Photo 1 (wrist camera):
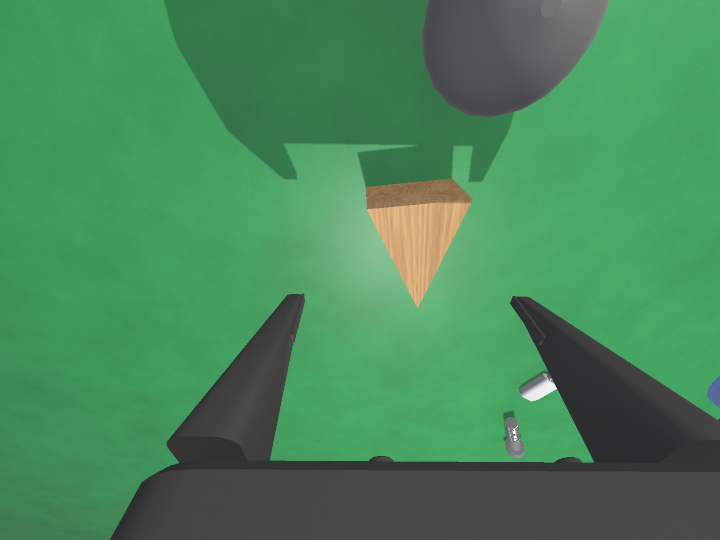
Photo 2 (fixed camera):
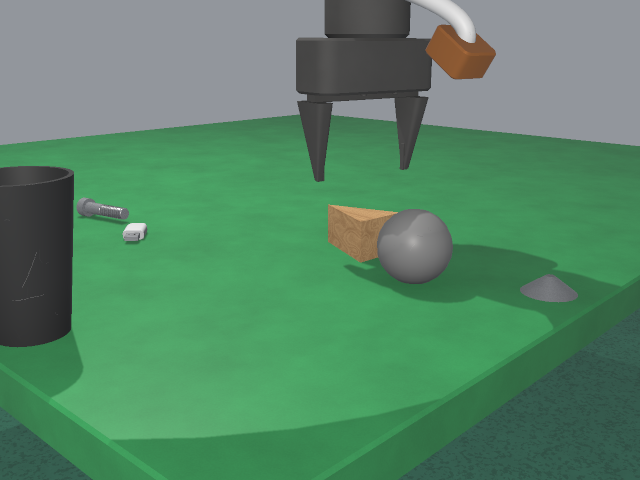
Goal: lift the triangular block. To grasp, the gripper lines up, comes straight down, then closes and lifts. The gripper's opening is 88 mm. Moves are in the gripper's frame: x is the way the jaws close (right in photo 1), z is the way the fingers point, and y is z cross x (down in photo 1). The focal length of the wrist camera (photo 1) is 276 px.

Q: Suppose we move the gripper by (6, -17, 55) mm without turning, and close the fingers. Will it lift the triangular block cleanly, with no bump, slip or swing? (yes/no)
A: yes

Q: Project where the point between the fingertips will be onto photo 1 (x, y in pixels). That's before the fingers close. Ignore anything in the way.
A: (407, 211)

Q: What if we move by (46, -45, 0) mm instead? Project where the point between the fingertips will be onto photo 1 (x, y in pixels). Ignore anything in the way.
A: (559, 196)

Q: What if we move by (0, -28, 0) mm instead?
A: (416, 239)

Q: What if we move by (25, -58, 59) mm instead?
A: (454, 130)

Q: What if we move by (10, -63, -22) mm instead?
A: (494, 149)
